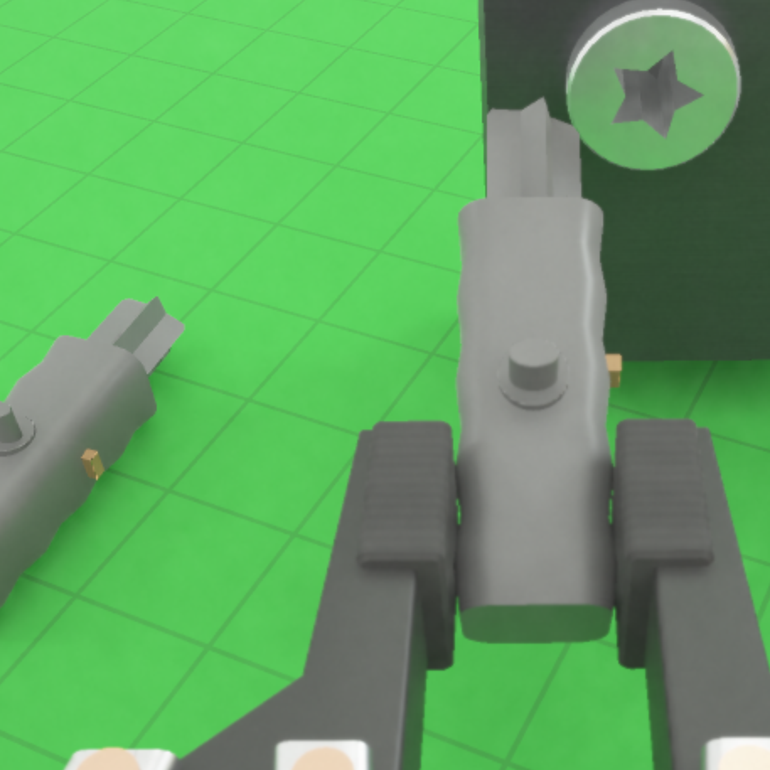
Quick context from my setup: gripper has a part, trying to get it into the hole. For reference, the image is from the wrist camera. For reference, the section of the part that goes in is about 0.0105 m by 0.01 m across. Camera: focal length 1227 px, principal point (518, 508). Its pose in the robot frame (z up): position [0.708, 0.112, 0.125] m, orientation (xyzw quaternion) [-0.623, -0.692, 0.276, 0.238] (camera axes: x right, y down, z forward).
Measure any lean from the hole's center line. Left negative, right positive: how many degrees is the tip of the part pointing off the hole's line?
1.6°

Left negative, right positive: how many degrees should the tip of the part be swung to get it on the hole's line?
-1.6°

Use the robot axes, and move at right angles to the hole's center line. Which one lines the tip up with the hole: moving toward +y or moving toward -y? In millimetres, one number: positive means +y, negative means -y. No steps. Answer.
14.3

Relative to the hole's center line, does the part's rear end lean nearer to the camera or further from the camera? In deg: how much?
Further, 20.5 degrees

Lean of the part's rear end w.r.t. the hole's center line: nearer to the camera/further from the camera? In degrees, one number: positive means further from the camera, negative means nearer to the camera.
20.5

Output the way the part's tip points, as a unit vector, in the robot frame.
[-0.93, -0.11, 0.35]

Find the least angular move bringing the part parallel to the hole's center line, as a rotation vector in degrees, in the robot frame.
[2, -20, 0]

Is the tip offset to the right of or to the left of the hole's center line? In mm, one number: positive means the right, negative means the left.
-14.3

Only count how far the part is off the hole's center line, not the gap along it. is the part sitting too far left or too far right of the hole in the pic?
too far left

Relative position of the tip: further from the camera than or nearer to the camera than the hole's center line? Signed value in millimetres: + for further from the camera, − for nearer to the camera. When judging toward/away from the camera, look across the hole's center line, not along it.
-2.5

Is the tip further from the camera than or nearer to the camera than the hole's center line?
Nearer
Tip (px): (528, 126)
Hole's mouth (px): (653, 95)
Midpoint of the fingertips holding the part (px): (534, 479)
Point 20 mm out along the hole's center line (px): (667, 193)
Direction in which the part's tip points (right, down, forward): [-0.01, -0.93, 0.38]
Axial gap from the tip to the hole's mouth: 8.3 mm
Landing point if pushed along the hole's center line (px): (528, 88)
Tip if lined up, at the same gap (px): (658, 133)
